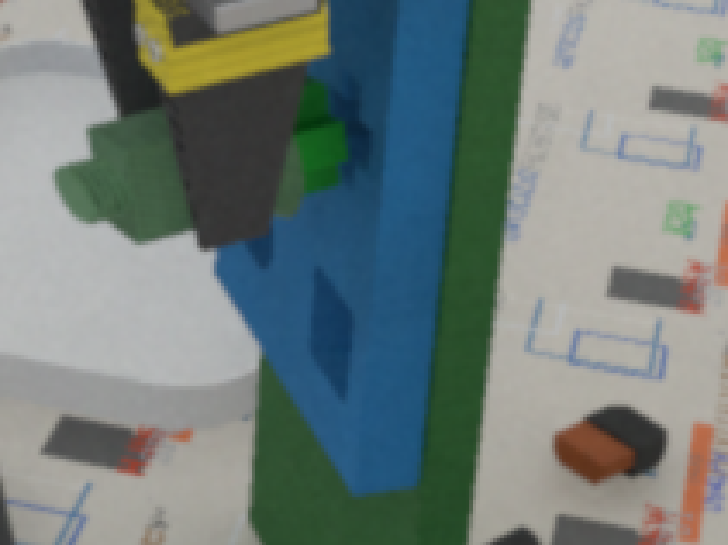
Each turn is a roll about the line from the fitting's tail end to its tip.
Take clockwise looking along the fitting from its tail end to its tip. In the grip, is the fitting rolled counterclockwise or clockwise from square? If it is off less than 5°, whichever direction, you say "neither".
counterclockwise

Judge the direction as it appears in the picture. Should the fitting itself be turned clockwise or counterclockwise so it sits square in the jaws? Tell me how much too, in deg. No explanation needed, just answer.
clockwise, 14°

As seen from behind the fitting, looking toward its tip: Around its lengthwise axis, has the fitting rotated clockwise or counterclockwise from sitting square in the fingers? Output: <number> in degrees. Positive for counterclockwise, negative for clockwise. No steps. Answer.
14
